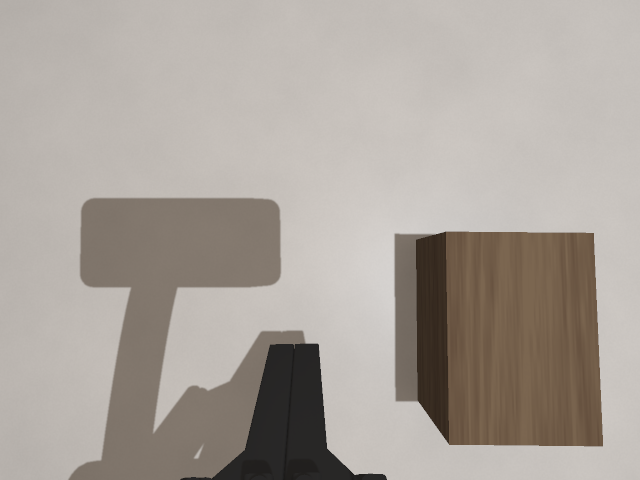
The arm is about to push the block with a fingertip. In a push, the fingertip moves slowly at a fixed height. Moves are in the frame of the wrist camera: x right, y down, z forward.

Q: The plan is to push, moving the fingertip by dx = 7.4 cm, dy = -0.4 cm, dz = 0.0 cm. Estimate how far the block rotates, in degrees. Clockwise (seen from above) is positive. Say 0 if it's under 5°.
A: -23

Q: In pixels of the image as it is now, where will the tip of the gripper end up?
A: [504, 347]

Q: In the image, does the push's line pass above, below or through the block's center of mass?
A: Below it
